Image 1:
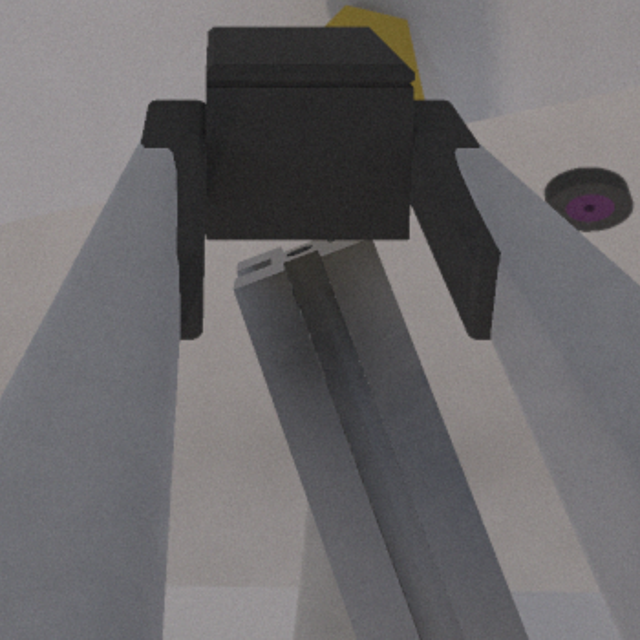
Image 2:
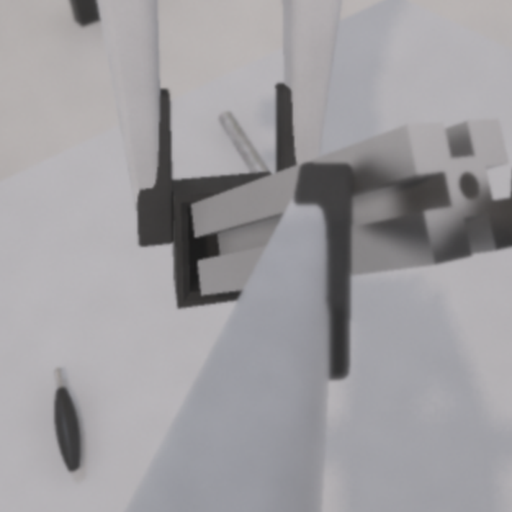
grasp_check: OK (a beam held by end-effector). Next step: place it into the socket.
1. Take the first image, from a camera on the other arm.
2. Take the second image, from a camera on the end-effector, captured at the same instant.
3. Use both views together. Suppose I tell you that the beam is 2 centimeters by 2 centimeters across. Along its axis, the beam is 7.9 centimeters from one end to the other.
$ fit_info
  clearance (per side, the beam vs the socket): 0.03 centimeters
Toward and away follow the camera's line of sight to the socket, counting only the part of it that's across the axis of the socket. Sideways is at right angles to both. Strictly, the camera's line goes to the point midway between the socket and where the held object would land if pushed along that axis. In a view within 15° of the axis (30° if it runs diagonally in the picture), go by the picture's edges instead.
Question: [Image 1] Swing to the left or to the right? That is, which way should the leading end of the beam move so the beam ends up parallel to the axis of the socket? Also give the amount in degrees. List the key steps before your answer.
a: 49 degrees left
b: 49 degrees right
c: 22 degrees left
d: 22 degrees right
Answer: Leading end at (299, 251)
50 mm back along its center line: (433, 612)
If it were straight, that would be at (294, 553)
The difference has a component of 131.9 px to the right
At about 6.98 px/mm, that's 131.9 / 6.98 = 18.9 mm
Its tail end leans asin(18.9 / 50) = 22° that way, so its leading end points to the left
So: d
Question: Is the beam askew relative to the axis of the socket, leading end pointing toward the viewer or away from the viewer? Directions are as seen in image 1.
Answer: away
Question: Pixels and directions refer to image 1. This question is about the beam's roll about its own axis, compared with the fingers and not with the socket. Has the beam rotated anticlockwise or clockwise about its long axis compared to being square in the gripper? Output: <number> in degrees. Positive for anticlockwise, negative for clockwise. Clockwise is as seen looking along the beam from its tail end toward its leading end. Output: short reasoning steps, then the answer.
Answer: Across its leading end, its midline runs from (235, 275) to (362, 227)
Square in the fingers, that would run from (236, 277) to (359, 225)
So it's rolled about 13° anticlockwise
So: 13
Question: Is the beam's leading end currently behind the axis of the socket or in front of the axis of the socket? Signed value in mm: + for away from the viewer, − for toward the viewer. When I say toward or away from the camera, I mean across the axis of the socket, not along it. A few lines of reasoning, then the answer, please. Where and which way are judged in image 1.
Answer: Image 1: leading end at (299, 251), socket at (297, 200)
Image 2: leading end at (236, 242), socket at (232, 246)
Let g be the gap along the axis, d the offset away from image 1's camera, and s the offset to the right in image 1
s ≈ 0.4 mm
In image 1 it looks 7.2 mm out along the axis: 0.92 g - 0.39 d = 7.2
In image 2 it looks -0.5 mm out along the axis: 0.29 g + 0.92 d + 0.25 s = -0.5
Solving: g = 6.7 mm, d = -2.8 mm
So: -2.8
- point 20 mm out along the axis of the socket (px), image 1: (295, 324)
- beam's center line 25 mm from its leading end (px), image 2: (290, 229)
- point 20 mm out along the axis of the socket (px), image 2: (243, 271)
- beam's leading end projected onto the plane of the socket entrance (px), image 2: (232, 235)
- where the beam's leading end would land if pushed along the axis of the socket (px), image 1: (299, 208)
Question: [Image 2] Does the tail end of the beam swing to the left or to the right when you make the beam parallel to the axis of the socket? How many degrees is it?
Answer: 26 degrees left
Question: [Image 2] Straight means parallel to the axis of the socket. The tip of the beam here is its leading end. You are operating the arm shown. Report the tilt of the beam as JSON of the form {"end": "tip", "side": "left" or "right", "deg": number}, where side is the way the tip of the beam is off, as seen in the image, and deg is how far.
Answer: {"end": "tip", "side": "left", "deg": 26}
